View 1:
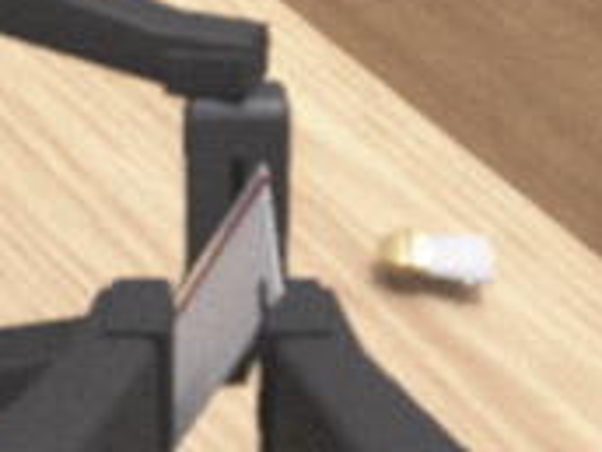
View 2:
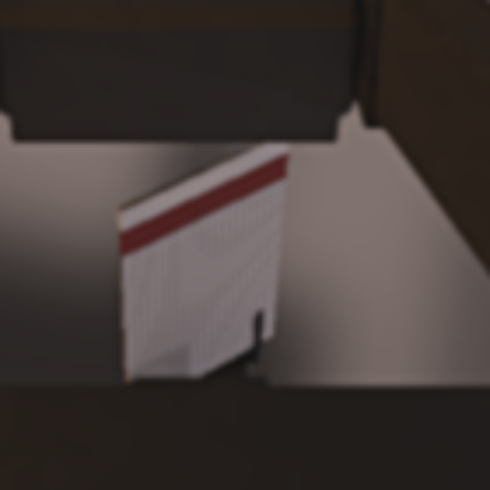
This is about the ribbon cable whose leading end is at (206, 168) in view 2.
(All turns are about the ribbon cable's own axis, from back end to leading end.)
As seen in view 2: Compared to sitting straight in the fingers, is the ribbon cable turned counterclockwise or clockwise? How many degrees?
counterclockwise, 31°
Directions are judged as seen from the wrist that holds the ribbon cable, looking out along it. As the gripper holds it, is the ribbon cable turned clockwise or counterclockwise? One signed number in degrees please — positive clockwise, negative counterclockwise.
31
